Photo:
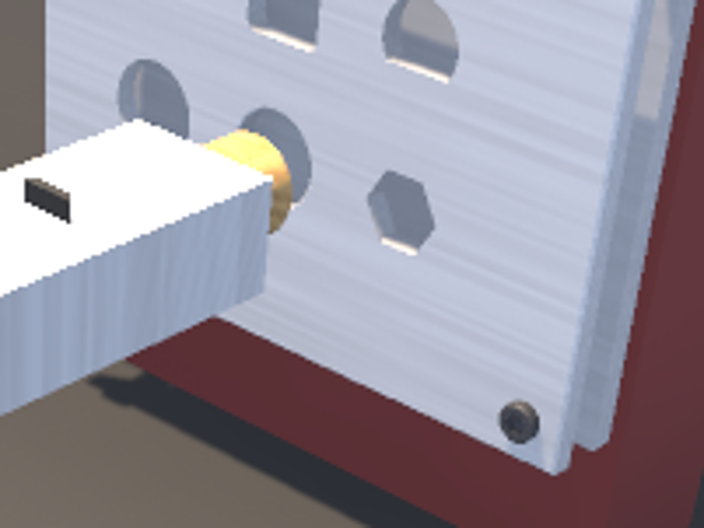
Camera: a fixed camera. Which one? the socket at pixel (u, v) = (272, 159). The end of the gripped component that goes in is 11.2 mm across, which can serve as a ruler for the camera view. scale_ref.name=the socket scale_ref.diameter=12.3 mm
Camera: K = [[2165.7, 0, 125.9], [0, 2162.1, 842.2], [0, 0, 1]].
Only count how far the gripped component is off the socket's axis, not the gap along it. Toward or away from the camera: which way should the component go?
Away from the camera

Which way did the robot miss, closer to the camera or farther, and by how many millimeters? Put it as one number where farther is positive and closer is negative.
-26 mm
